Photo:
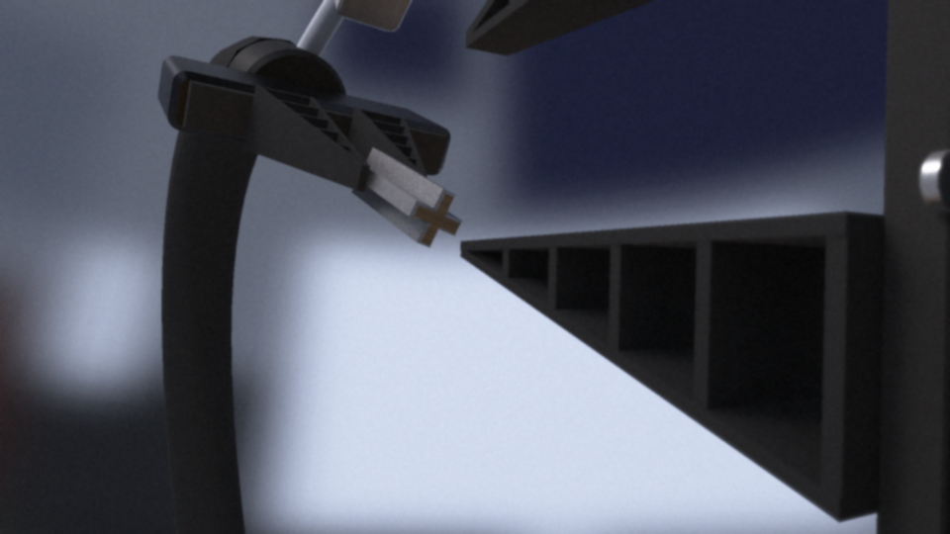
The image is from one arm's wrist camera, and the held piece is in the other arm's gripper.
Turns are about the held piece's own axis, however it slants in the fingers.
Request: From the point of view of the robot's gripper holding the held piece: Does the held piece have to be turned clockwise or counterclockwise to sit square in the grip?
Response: clockwise
